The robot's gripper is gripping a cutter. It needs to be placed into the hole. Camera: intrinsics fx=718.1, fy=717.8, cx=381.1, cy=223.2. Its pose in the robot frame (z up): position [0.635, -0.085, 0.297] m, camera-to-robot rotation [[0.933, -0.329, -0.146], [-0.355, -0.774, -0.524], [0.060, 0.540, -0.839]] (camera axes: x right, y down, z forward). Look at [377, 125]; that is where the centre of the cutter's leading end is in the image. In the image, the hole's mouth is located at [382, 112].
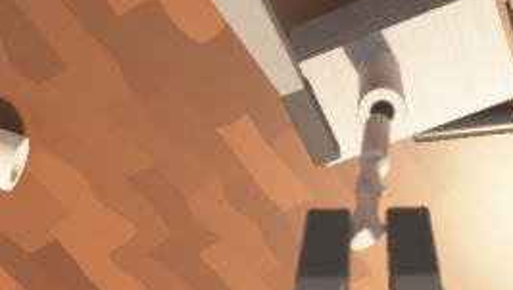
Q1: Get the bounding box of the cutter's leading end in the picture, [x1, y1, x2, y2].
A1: [366, 115, 388, 135]

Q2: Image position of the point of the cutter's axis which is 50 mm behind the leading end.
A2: [370, 200]

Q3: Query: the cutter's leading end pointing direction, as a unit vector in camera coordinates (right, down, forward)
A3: [0.02, -0.44, 0.90]

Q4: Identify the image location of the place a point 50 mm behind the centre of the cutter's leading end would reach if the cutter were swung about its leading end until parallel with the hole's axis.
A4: [380, 202]

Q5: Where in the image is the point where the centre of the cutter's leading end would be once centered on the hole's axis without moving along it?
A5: [383, 129]

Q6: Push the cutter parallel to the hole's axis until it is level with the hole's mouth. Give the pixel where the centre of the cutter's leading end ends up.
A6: [376, 108]

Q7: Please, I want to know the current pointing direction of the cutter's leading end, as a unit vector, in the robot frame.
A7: [0.04, -0.14, -0.99]

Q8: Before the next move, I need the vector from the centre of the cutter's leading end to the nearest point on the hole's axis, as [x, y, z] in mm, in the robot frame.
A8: [1.0, -1.7, 0.2]

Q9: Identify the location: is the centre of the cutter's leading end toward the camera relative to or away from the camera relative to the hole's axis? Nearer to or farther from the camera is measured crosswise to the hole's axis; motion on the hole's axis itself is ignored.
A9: toward

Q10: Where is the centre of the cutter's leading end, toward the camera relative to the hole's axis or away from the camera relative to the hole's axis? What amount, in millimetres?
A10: toward, 1.3 mm

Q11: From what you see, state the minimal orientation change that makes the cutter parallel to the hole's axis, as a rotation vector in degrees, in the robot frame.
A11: [1, 2, 0]

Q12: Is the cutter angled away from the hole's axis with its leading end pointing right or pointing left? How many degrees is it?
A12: right, 2°

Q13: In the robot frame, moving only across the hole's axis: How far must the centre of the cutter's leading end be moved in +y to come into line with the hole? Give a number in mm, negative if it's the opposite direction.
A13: -1.7

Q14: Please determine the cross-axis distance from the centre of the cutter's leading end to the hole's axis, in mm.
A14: 2.0 mm
